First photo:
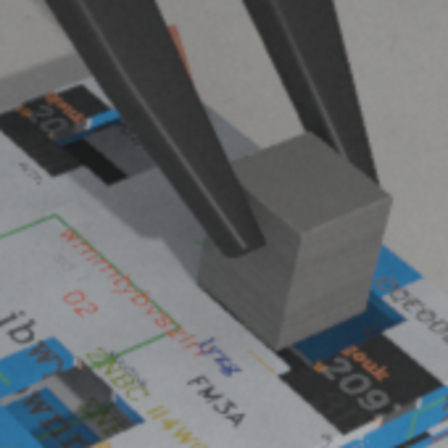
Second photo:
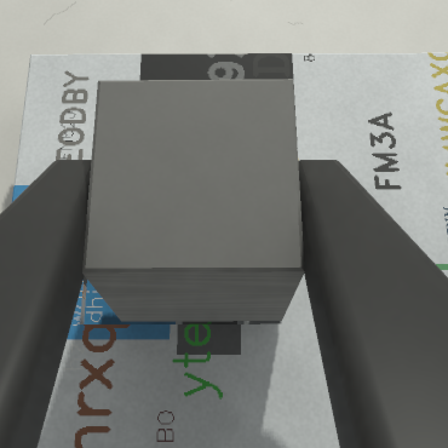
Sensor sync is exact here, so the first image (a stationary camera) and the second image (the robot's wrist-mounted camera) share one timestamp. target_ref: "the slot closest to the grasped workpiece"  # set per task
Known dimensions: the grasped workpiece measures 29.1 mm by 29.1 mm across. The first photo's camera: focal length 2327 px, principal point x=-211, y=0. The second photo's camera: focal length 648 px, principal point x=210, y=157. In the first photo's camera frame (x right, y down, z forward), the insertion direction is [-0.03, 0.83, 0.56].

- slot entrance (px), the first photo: x=300, y=302
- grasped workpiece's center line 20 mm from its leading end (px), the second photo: x=198, y=209
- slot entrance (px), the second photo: x=182, y=227
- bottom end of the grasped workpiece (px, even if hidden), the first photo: x=279, y=297
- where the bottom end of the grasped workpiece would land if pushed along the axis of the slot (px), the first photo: x=279, y=298
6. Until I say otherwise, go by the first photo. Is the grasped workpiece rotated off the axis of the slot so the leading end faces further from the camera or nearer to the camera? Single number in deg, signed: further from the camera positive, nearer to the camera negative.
0
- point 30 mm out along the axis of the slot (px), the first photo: x=320, y=207
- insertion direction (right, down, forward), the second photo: [0.01, 0.39, 0.92]
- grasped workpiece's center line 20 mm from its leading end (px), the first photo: x=293, y=235
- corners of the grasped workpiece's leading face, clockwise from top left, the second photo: x=132, y=176, x=272, y=175, x=278, y=318, x=124, y=319
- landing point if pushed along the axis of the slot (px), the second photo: x=202, y=245
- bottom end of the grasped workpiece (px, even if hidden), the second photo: x=202, y=244
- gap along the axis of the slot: 0.0006 m
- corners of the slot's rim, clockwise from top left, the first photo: x=194, y=284, x=305, y=235, x=408, y=320, x=296, y=373
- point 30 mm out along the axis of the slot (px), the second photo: x=173, y=169
